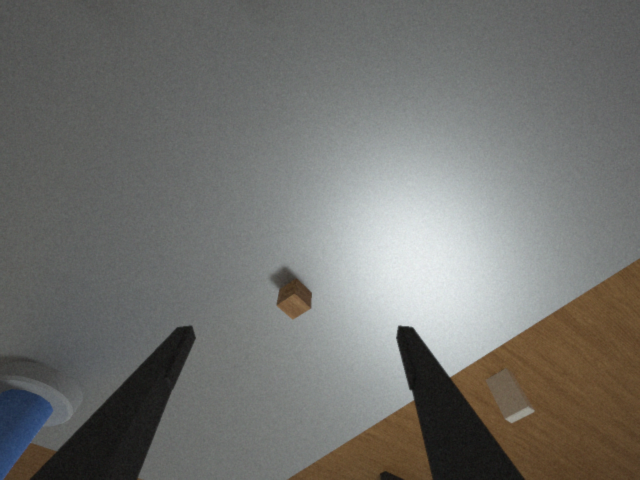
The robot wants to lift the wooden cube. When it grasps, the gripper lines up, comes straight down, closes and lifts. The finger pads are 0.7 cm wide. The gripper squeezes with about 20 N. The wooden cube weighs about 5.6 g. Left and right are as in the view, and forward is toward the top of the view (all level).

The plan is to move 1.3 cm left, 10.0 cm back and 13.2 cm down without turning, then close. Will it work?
Yes
